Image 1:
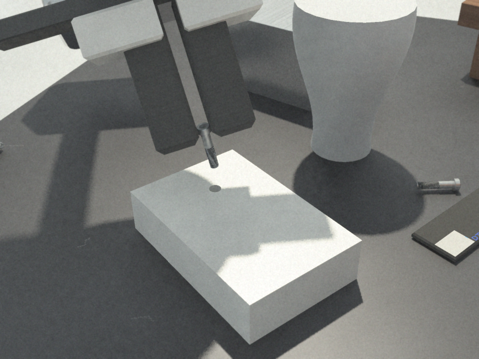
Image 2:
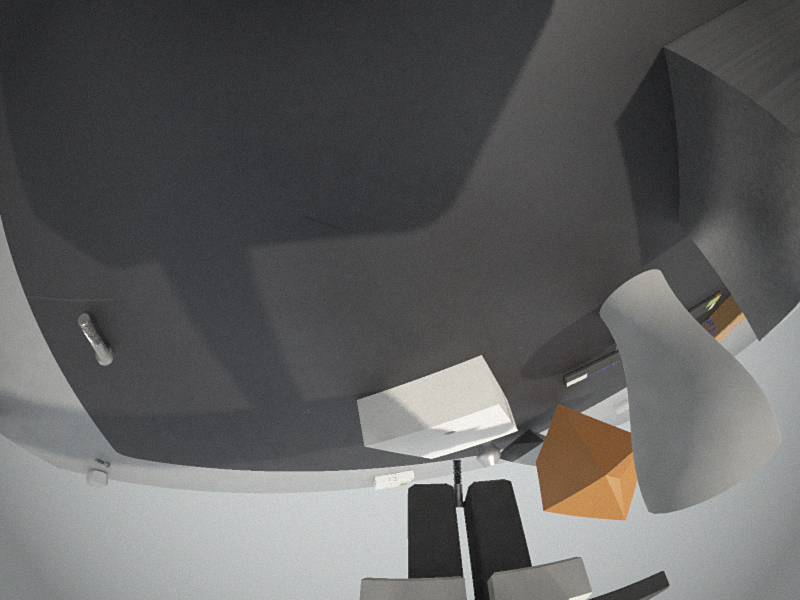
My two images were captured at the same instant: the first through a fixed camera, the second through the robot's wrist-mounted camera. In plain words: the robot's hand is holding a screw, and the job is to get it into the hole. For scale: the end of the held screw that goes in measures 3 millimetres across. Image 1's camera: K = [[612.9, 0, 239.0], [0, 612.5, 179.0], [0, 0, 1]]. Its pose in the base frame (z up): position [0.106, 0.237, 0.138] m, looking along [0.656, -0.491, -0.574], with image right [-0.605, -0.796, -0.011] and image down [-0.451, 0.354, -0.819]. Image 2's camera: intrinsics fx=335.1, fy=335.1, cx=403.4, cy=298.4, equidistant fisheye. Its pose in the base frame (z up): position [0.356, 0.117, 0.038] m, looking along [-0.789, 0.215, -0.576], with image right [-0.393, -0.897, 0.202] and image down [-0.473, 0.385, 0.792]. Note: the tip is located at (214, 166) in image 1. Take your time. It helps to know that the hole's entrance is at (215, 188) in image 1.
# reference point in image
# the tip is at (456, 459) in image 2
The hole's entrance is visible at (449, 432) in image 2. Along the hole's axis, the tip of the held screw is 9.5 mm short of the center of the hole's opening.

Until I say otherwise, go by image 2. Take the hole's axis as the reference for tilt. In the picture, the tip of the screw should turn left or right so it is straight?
left
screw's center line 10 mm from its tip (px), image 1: (207, 141)
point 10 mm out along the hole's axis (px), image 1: (214, 163)
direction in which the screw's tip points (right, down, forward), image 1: [0.20, 0.76, 0.62]
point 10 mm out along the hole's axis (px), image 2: (457, 460)
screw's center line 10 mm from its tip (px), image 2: (458, 489)
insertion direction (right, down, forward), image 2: [-0.20, -0.79, 0.58]
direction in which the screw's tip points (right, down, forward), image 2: [0.00, -0.82, 0.57]
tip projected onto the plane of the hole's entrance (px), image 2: (449, 433)
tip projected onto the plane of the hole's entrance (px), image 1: (215, 189)
